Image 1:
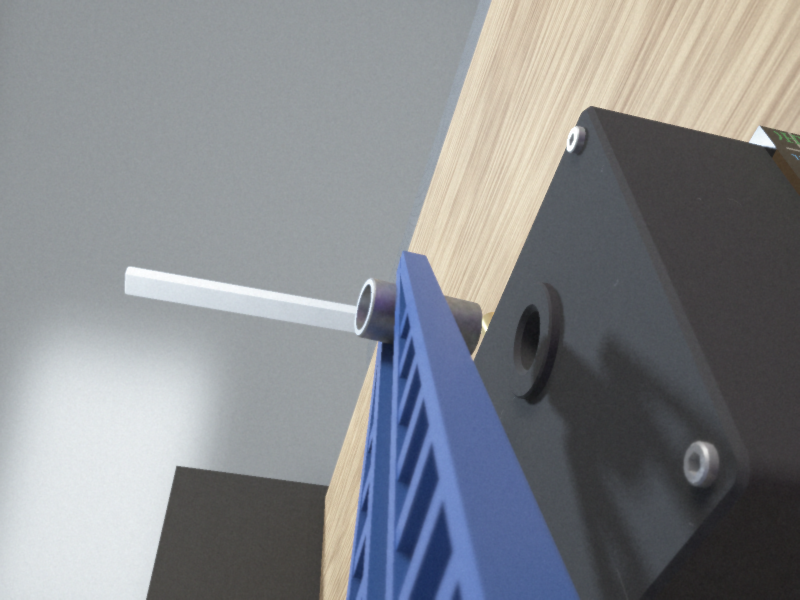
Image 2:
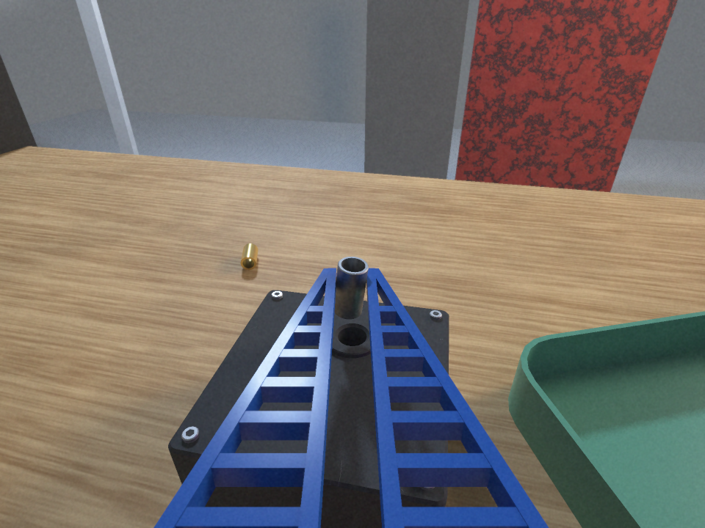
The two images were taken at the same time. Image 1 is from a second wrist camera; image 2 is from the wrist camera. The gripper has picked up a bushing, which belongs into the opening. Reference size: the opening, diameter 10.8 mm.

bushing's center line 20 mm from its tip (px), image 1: [364, 307]
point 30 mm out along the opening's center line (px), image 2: [352, 265]
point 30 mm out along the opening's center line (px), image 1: [361, 310]
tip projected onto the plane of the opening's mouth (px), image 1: [520, 340]
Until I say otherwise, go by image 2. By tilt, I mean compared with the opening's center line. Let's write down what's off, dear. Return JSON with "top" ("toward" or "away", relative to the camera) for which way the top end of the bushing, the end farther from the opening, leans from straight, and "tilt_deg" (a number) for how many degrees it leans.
{"top": "toward", "tilt_deg": 4}
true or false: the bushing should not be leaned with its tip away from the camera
true
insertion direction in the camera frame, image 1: [0.97, 0.17, 0.18]
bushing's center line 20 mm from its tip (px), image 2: [353, 265]
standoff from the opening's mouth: 10 mm
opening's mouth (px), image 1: [526, 339]
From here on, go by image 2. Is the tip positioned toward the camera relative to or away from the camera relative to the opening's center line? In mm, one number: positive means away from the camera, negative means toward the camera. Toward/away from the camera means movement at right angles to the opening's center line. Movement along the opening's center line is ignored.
2
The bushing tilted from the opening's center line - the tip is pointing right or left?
left
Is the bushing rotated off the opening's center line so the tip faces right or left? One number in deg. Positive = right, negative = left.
-6
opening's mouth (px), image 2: [352, 334]
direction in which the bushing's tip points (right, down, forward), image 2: [-0.10, 0.80, 0.59]
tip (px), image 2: [347, 309]
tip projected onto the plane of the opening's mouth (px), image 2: [347, 330]
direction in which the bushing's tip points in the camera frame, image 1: [0.93, 0.22, 0.29]
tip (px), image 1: [469, 331]
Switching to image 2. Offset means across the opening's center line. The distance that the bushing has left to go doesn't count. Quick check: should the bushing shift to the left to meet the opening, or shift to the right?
It should shift to the right.
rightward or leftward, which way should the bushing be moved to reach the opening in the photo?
rightward
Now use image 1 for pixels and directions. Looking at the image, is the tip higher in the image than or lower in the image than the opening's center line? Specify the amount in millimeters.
0 mm
